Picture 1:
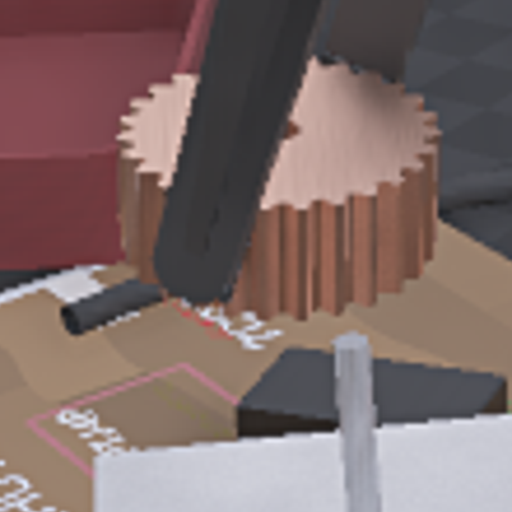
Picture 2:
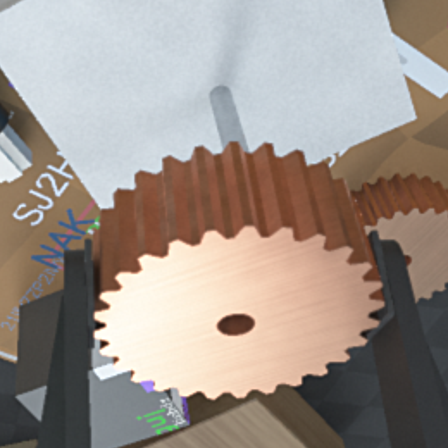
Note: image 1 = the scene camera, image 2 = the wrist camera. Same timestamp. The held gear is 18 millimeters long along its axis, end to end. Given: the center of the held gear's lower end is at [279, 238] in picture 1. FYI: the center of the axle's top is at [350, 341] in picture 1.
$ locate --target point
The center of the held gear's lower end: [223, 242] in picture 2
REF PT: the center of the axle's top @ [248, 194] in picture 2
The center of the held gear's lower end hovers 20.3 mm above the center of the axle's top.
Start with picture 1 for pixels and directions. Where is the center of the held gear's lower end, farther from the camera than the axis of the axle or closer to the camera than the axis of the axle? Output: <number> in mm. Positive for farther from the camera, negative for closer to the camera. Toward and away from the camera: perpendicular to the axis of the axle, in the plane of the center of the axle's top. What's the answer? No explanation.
-5.1
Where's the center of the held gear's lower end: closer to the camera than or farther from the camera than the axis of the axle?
closer
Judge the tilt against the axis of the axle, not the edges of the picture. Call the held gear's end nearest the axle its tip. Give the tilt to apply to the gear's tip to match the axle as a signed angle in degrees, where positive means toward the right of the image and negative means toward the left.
+4°
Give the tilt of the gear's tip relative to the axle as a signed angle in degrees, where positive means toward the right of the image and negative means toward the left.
-4°
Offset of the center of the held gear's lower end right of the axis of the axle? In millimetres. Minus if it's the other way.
-9.1
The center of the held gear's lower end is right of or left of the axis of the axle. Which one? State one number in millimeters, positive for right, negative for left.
-9.1
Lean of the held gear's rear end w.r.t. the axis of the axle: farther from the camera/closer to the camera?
closer
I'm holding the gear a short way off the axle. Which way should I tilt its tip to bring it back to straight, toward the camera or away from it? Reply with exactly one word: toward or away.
toward
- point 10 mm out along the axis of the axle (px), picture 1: [346, 281]
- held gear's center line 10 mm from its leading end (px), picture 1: [279, 177]
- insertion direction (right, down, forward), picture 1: [0.07, 0.93, 0.37]
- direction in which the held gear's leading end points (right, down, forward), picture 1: [-0.01, 0.90, 0.44]
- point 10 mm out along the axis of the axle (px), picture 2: [257, 227]
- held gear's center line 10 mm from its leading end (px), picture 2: [230, 287]
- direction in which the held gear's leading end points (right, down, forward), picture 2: [-0.01, -0.77, 0.63]
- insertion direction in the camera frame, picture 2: [-0.04, -0.70, 0.71]
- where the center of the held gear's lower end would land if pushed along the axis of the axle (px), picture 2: [207, 171]
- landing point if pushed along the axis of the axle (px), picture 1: [290, 363]
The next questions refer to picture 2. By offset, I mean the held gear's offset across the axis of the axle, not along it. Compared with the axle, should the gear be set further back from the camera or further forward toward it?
Further back
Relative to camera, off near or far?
Near
